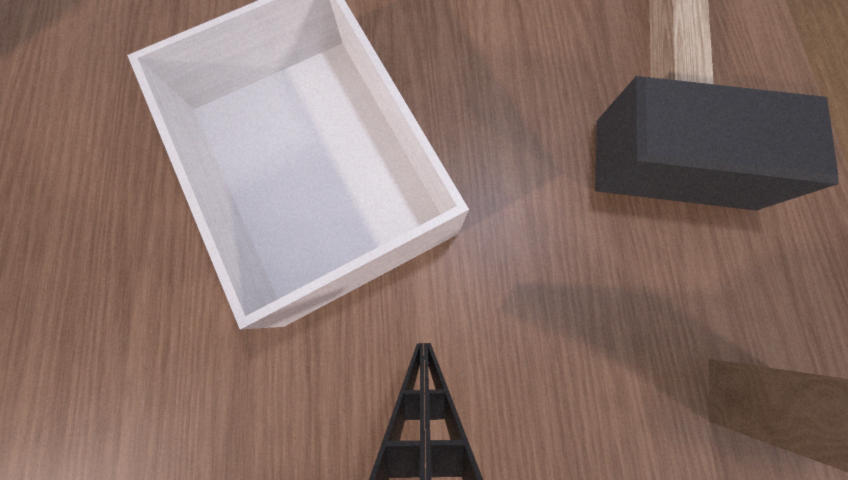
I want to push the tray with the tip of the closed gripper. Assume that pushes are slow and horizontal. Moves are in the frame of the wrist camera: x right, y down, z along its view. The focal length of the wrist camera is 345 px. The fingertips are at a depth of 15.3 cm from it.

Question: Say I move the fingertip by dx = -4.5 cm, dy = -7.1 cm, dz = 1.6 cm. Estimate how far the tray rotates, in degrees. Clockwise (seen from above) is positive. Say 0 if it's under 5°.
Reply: 0

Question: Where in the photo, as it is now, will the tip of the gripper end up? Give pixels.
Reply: [331, 197]

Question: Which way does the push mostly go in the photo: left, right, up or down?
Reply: up

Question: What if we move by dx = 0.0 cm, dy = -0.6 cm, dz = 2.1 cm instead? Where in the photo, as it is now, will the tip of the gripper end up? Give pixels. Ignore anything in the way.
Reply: [423, 327]

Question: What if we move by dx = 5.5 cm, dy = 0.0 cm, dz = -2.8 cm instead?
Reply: [576, 378]
